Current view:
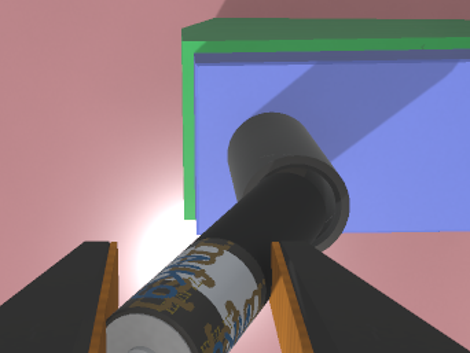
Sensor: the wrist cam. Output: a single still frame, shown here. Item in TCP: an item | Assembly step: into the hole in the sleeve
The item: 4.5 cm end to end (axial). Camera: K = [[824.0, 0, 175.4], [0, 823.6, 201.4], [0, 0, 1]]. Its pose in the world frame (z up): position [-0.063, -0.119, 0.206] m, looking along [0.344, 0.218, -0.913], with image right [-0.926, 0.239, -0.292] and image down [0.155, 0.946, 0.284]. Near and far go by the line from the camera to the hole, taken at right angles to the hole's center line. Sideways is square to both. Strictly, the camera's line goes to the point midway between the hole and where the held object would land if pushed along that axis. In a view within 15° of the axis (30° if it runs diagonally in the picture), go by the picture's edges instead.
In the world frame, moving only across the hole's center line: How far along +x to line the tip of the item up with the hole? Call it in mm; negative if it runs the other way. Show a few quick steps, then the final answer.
Move right ≈ 0.8 mm, along [-0.94, -0.19, -0.27]
Move to the far side ≈ 1.7 mm, along [-0.17, 0.98, -0.12]
x: 0.8 × -0.94 + 1.7 × -0.17 = -1.0 mm
=> -1.0
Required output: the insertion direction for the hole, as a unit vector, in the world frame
[0.28, -0.07, -0.96]
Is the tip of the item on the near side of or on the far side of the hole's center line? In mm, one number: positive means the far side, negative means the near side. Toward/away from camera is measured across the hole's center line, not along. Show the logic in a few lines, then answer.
Tip at (288, 208), hole at (295, 208)
Gap along the axis ≈ 3.9 mm
Pushed straight in, it lands at (284, 200)
Its miss has a component of 11.6 px to the near side
Scale that way ≈ 6.79 px/mm
Offset = 11.6 / 6.79 = 1.7 mm
=> -1.7
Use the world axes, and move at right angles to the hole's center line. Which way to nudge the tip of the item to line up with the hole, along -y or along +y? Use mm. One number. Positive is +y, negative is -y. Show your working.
Move right ≈ 0.8 mm, along [-0.94, -0.19, -0.27]
Move to the far side ≈ 1.7 mm, along [-0.17, 0.98, -0.12]
y: 0.8 × -0.19 + 1.7 × 0.98 = 1.5 mm
=> +1.5
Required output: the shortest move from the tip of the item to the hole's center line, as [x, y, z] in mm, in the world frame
[-1.1, 1.5, -0.4]
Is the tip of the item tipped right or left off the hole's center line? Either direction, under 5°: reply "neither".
Right
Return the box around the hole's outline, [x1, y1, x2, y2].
[254, 169, 336, 246]
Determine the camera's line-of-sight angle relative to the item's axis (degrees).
25°
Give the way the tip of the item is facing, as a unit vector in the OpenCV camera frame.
[0.41, -0.30, 0.86]
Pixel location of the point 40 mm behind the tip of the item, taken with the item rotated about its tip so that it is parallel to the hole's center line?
(347, 344)
